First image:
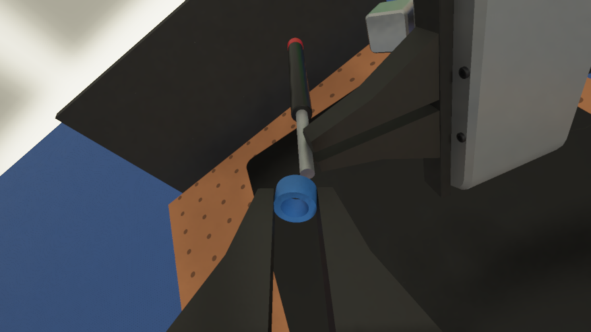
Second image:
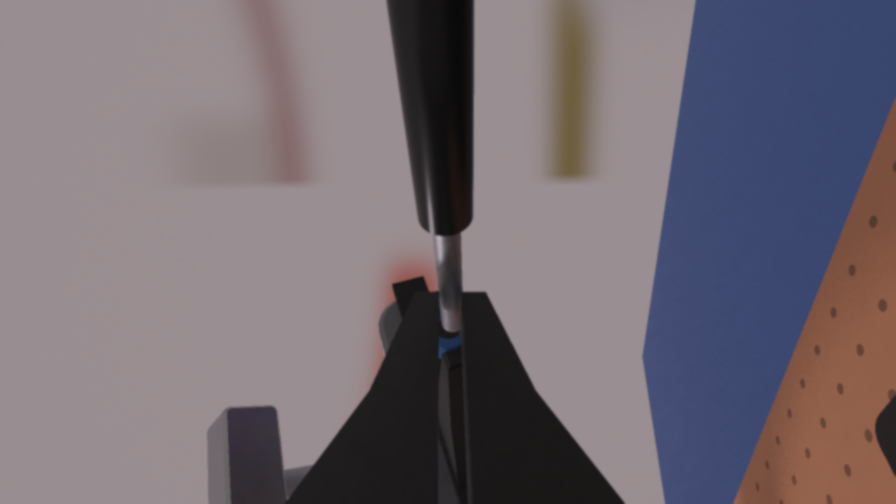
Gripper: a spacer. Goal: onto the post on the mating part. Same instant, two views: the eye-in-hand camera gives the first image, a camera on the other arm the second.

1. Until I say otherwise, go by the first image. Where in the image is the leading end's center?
[296, 189]

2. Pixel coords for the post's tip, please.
[307, 174]

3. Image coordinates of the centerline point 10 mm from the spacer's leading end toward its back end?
[294, 207]

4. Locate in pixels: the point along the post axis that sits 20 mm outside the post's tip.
[310, 208]

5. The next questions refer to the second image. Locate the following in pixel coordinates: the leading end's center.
[448, 323]

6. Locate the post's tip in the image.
[452, 322]

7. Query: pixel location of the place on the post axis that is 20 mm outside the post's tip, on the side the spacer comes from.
[454, 350]

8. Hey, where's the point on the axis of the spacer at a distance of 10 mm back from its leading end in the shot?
[446, 334]

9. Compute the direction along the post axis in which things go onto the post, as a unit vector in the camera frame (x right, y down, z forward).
[-0.04, -0.61, -0.79]

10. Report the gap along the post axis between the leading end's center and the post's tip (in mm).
9.7 mm

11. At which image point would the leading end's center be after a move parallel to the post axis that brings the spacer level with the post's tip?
[446, 308]

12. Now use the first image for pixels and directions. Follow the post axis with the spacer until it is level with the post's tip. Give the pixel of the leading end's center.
[295, 173]

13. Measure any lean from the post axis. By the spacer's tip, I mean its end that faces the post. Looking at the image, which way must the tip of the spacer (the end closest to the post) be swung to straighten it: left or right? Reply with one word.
left

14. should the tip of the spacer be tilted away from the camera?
no

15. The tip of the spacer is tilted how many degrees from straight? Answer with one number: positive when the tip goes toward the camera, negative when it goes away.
-5.0°

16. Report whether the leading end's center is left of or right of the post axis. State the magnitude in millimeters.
Left, 5.3 mm

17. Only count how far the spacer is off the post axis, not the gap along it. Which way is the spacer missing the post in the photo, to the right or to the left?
It's missing it to the left.
